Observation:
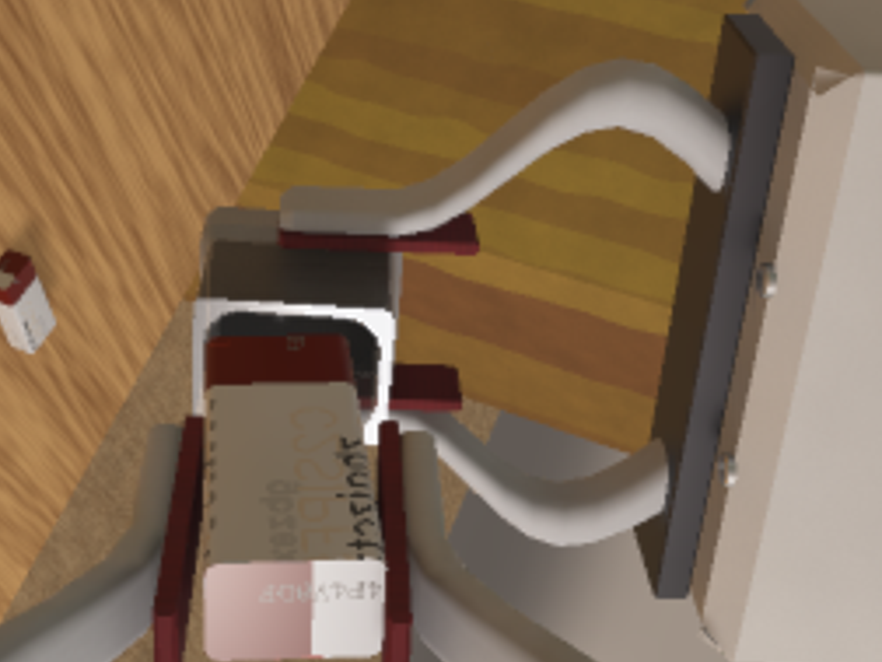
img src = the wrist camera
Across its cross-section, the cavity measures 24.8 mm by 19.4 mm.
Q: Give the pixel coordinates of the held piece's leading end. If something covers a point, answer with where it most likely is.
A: (276, 377)

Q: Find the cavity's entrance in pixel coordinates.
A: (290, 373)

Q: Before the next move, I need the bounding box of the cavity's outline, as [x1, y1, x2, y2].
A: [206, 311, 379, 433]

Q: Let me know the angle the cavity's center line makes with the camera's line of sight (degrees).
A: 35°

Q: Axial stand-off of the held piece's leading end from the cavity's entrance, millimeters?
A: 30 mm

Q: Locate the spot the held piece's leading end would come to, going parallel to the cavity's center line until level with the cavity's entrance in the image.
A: (291, 256)

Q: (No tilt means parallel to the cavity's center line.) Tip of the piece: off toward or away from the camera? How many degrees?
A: Away, 2°

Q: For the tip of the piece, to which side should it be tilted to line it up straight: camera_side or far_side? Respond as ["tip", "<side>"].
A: ["tip", "camera_side"]

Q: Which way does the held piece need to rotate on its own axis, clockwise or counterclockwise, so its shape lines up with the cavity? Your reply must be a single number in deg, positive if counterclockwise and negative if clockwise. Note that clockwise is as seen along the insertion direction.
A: -2

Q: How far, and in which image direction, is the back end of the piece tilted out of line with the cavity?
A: 7° to the right

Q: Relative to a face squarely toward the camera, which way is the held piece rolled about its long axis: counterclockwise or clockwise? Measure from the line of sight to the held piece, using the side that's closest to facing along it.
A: Clockwise

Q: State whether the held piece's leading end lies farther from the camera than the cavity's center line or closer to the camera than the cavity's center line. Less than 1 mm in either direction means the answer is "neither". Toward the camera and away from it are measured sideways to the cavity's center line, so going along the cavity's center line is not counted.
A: Closer

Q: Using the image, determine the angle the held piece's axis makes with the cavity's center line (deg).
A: 7°
